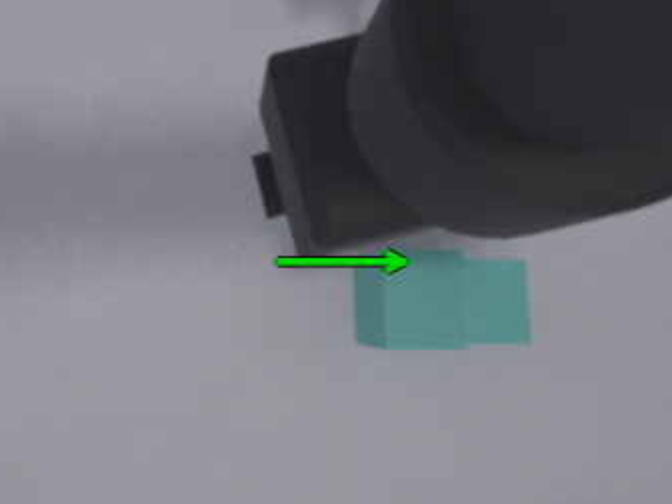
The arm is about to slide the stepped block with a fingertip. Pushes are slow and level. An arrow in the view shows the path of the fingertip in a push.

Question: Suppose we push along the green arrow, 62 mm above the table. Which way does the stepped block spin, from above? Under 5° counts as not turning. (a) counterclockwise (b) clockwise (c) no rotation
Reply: b

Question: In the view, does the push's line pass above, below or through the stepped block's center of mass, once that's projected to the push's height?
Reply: Above it

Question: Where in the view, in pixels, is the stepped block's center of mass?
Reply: (419, 300)

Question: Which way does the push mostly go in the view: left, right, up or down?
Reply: right

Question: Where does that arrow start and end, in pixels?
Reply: From (278, 261) to (403, 261)
